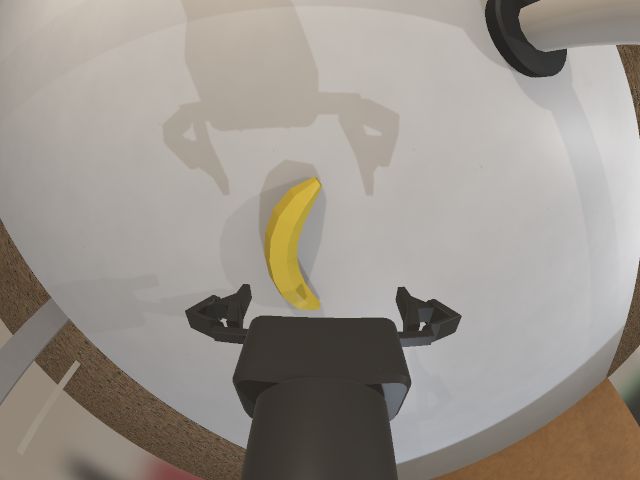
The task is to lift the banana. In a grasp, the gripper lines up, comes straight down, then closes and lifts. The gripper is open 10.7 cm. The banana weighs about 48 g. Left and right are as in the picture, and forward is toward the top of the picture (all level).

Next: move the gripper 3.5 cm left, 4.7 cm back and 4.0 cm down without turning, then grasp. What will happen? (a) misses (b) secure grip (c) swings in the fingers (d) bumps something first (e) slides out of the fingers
e

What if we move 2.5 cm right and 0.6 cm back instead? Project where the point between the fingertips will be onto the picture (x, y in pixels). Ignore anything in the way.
(357, 300)

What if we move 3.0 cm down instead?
(324, 272)
